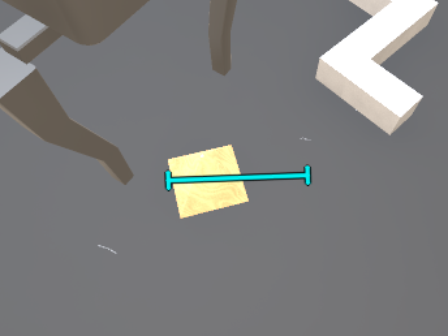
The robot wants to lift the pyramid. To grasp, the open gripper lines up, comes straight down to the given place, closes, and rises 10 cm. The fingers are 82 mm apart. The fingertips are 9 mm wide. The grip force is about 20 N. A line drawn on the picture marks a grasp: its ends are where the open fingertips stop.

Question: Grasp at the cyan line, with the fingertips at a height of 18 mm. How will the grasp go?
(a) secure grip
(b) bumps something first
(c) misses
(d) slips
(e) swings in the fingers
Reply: d
